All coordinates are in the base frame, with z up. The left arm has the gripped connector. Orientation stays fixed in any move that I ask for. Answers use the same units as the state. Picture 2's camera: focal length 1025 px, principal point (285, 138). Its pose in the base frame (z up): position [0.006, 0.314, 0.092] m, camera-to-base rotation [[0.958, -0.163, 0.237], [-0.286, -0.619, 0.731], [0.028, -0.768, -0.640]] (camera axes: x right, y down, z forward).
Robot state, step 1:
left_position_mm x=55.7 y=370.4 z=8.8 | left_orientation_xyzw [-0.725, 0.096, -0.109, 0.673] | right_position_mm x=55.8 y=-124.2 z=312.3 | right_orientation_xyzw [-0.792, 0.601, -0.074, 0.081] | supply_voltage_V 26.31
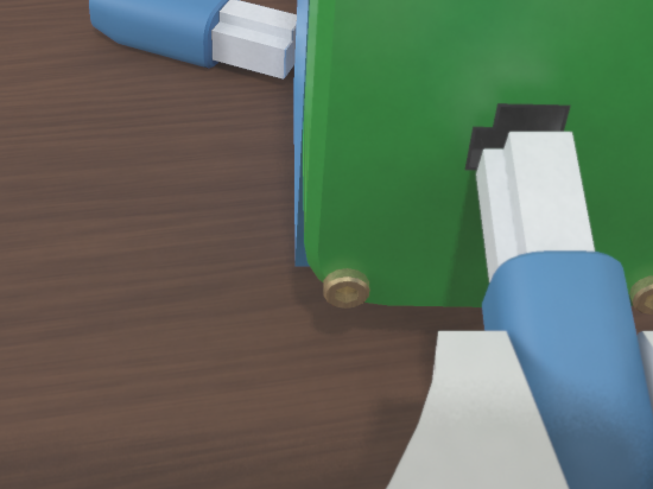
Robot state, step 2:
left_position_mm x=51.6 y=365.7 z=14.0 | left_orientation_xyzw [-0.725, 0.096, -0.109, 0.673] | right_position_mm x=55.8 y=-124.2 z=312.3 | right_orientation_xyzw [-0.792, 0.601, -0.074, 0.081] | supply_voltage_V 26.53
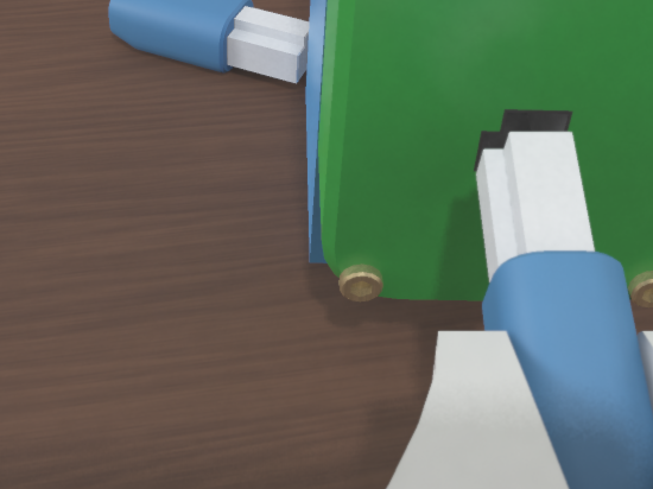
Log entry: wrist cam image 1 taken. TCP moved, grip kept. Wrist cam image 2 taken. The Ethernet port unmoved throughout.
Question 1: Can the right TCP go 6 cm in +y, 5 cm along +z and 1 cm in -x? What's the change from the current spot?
x=-10.0 y=60.0 z=50.0
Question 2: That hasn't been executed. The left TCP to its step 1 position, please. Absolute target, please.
x=55.7 y=370.4 z=8.8
